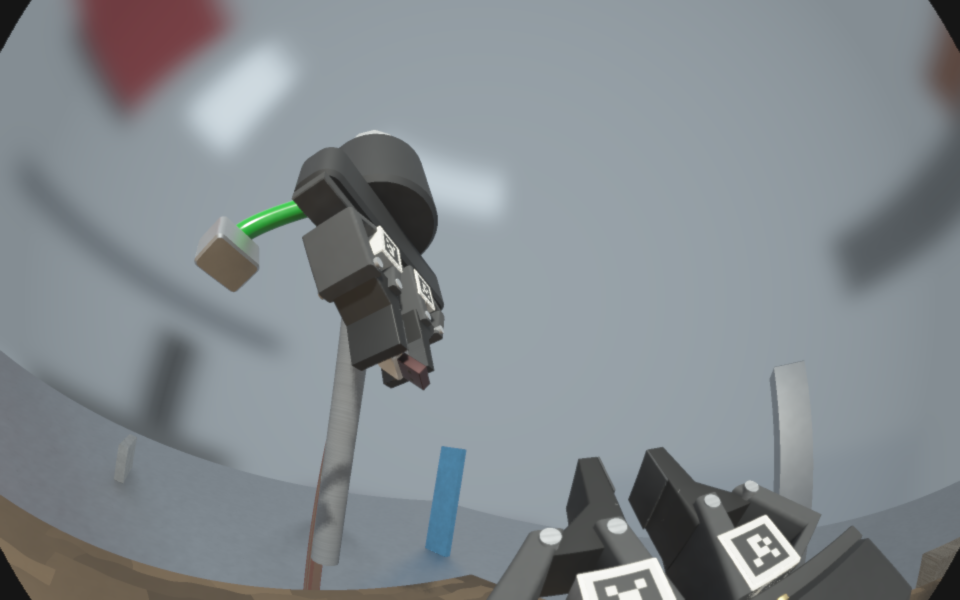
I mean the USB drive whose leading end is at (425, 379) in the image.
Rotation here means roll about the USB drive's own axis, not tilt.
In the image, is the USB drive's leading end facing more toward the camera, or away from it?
toward
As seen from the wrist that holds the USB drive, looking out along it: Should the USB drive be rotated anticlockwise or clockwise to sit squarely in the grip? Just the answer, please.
clockwise
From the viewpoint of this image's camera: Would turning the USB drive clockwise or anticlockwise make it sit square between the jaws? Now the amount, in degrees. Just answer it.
22.5 deg anticlockwise
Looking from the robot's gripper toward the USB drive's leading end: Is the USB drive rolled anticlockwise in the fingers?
yes
